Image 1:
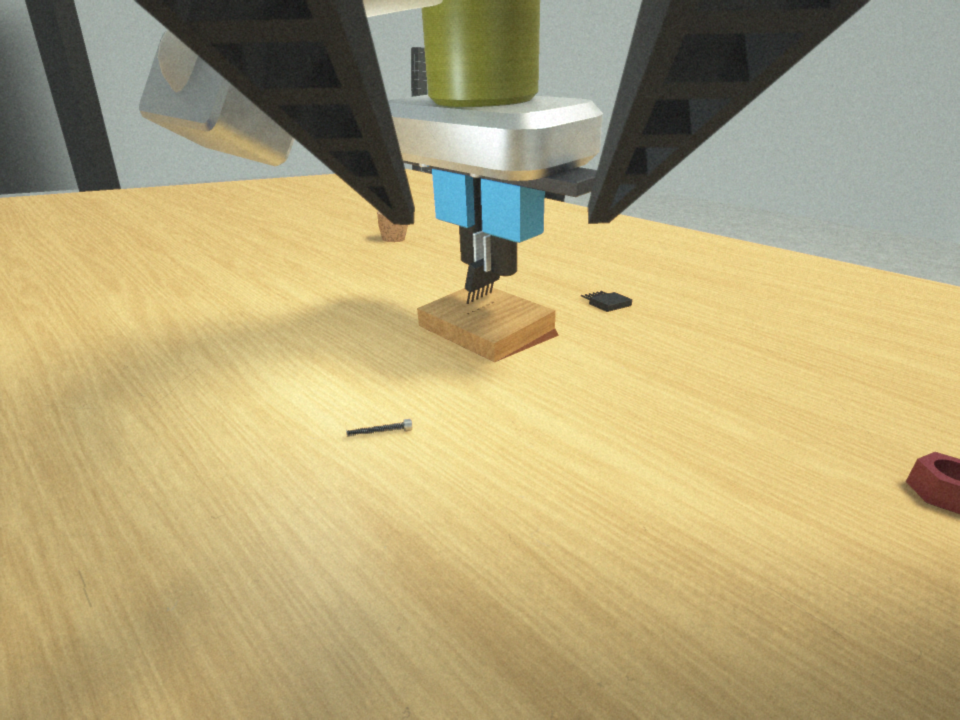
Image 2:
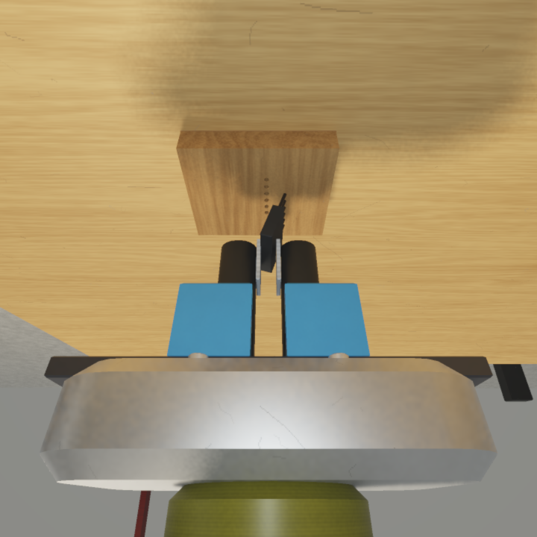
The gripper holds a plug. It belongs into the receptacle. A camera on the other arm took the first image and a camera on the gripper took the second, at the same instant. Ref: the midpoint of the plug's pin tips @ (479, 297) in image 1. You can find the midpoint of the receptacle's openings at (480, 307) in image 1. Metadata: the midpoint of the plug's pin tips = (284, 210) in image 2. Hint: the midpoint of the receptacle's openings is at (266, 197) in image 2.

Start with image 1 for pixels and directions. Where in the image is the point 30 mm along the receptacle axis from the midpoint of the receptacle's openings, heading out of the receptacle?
(478, 253)
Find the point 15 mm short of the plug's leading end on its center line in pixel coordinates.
(483, 275)
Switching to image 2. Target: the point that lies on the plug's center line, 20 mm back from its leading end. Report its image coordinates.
(269, 245)
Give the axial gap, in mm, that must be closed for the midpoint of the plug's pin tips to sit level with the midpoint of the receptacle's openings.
1.4 mm
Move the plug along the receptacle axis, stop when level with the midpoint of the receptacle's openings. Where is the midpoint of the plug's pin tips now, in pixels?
(284, 208)
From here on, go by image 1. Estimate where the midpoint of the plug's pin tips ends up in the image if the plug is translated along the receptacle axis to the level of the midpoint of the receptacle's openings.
(479, 300)
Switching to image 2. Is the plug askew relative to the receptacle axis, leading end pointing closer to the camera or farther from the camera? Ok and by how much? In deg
farther, 1 deg
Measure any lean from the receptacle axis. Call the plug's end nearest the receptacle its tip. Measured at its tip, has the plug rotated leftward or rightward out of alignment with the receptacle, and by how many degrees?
Rightward, 17°
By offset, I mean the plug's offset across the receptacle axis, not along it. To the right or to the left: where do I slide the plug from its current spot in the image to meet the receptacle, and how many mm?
To the left, 7.1 mm
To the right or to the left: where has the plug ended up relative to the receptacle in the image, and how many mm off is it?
To the right, 7.1 mm
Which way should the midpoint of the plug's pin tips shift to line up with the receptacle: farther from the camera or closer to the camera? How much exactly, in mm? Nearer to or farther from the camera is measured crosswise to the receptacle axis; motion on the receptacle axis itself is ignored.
closer, 6.2 mm
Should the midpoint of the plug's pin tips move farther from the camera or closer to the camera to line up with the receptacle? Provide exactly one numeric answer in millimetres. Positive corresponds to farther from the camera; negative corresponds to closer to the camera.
-6.2
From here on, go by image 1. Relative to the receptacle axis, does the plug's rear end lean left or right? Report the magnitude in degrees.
right, 11 deg
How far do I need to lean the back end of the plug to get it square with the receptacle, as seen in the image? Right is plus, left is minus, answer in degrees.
-11°
